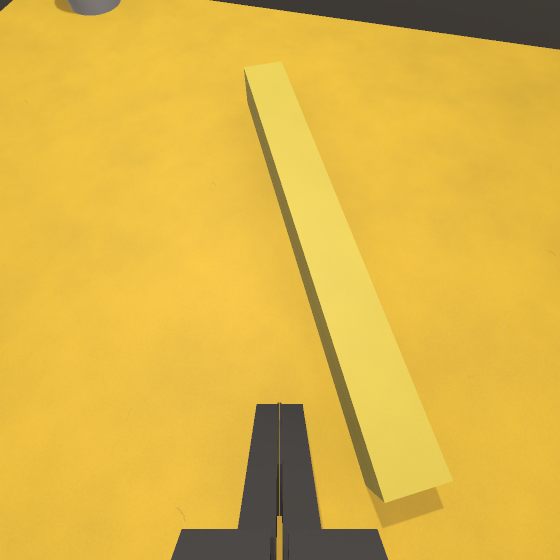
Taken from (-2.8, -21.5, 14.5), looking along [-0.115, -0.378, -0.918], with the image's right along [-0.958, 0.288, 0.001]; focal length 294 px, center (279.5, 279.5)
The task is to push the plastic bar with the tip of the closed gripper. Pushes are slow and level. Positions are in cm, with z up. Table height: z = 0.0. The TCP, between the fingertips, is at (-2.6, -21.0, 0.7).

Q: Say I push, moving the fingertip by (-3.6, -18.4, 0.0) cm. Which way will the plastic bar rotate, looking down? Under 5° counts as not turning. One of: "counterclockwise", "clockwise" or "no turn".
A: no turn

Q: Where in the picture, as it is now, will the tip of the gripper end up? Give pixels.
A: (252, 114)

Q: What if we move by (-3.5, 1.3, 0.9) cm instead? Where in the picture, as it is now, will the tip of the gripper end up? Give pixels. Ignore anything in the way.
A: (376, 430)

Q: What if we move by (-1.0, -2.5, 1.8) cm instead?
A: (286, 350)

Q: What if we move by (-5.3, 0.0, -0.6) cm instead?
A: (390, 384)
